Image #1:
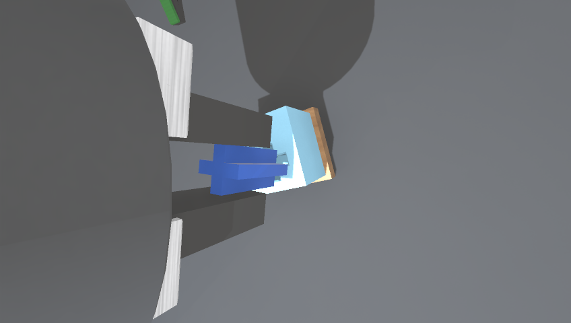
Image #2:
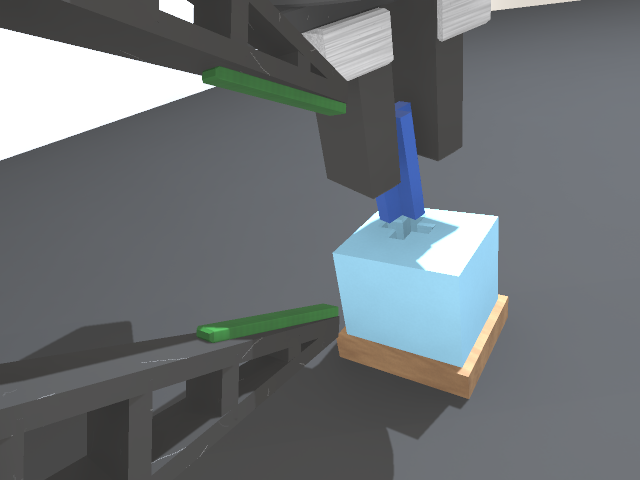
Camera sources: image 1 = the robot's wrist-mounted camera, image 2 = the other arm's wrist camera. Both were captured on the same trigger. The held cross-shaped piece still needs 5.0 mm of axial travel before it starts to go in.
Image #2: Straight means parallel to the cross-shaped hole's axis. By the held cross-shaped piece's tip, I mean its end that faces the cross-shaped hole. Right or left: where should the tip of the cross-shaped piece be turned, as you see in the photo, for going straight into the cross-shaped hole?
left
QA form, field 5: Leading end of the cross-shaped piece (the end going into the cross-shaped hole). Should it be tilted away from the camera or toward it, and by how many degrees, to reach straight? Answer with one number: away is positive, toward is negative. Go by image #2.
-5.0°
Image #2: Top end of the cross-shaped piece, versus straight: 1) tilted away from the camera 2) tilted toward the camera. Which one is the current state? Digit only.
2
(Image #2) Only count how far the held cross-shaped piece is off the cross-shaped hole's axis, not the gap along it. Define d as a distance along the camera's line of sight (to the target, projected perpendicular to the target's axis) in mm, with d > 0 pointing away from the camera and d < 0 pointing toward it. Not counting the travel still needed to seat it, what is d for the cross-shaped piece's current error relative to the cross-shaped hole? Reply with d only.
3
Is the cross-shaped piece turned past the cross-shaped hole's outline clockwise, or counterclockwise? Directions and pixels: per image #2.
clockwise
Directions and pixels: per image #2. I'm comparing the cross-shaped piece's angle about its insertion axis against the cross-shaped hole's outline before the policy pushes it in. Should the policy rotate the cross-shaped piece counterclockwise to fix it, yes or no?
Yes.
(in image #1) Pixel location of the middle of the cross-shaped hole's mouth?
(270, 163)
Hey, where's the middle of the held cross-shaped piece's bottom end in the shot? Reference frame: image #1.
(271, 167)
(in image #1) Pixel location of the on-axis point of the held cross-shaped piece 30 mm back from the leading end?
(233, 168)
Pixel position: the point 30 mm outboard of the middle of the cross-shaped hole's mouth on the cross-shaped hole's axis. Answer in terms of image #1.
(236, 170)
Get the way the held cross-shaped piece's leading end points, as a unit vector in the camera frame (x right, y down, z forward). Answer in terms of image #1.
[0.44, 0.01, 0.90]
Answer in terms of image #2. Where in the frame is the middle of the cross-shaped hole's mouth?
(406, 225)
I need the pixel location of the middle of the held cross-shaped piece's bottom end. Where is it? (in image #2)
(401, 210)
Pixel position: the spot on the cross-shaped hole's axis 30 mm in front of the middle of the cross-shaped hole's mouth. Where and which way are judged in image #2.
(399, 149)
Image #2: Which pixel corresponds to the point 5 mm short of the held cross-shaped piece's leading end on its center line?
(400, 198)
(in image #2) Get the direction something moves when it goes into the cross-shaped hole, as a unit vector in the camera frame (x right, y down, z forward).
[0.17, 0.87, 0.46]
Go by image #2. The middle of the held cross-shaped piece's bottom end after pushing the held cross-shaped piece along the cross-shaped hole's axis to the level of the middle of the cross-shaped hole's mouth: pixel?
(403, 221)
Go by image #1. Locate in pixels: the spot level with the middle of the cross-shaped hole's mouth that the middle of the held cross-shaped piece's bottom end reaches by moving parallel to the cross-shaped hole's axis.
(275, 166)
